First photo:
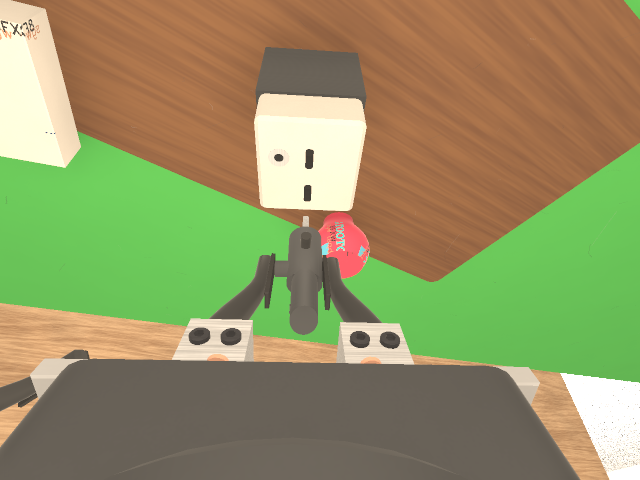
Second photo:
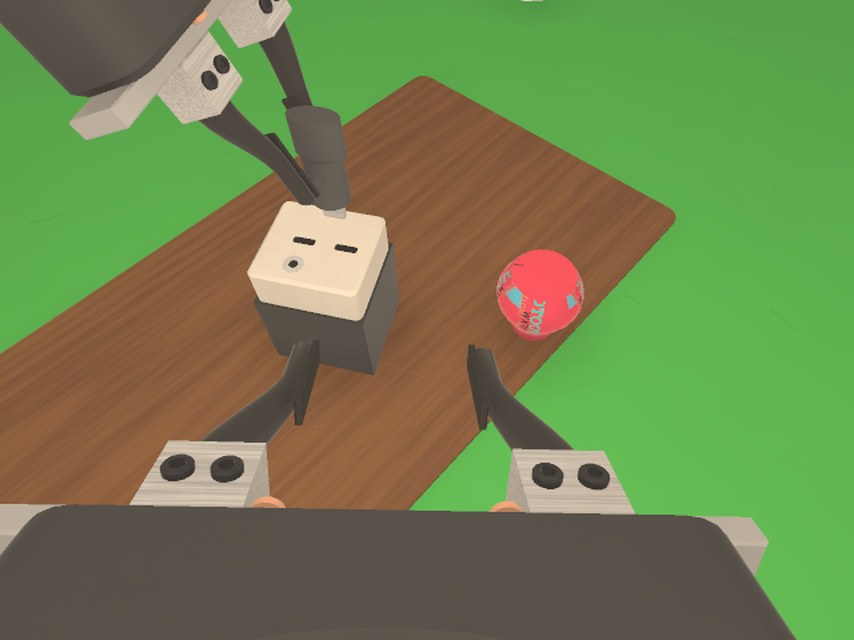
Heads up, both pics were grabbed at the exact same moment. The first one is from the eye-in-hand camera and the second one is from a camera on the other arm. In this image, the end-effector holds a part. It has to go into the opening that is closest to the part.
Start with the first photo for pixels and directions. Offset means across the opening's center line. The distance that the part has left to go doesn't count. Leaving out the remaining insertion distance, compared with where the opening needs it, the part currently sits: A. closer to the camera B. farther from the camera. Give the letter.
A
